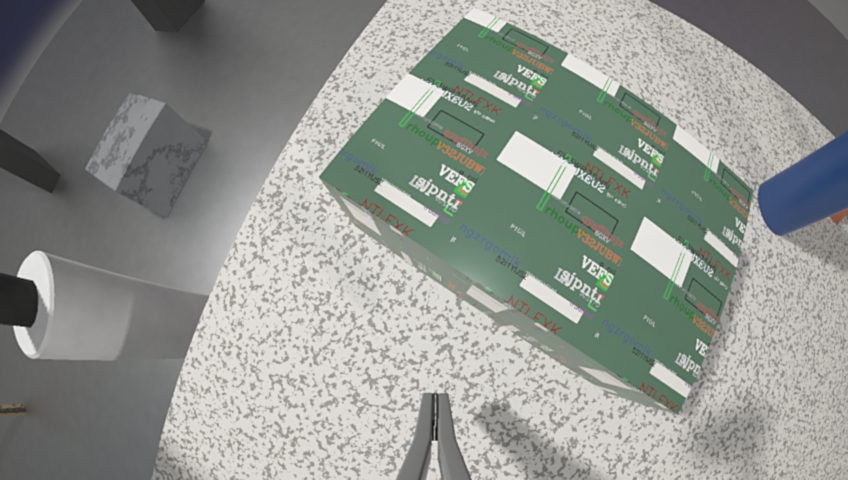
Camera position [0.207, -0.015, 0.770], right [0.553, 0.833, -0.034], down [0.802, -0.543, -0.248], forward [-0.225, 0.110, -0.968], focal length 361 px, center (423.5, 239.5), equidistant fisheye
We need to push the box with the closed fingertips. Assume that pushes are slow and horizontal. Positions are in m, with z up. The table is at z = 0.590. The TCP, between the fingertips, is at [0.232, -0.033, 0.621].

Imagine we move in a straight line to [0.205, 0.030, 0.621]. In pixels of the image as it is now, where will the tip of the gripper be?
[522, 265]

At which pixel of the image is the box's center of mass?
[557, 205]

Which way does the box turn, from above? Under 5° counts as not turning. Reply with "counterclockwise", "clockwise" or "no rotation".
no rotation

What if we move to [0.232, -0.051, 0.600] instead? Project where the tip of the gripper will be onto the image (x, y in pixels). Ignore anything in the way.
[403, 414]

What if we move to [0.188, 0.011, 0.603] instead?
[460, 264]

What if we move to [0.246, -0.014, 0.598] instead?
[484, 395]
